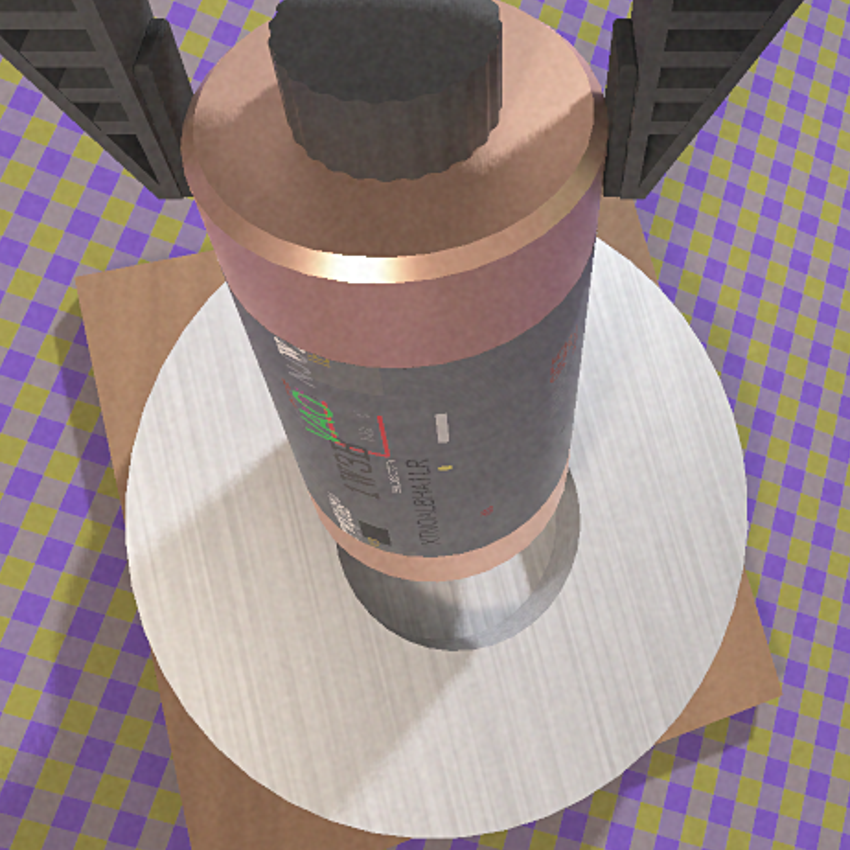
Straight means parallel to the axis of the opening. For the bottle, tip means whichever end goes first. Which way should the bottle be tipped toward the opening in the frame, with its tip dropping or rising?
rising
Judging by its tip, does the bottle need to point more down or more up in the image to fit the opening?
up
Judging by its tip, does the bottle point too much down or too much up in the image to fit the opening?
down
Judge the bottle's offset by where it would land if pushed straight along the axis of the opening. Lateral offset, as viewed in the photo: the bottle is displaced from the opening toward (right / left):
Left
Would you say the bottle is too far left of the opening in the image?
Yes
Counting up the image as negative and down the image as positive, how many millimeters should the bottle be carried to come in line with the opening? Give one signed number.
+12 mm
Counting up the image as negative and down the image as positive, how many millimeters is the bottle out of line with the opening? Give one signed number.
-12 mm
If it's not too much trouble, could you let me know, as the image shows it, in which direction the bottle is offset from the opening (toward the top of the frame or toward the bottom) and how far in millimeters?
Toward the top of the frame, 12 mm
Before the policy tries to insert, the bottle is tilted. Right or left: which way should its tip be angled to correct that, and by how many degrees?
Left, 12.2 degrees
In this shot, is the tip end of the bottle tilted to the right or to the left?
It's tilted to the right.
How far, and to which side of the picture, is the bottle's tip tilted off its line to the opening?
12.2° to the right
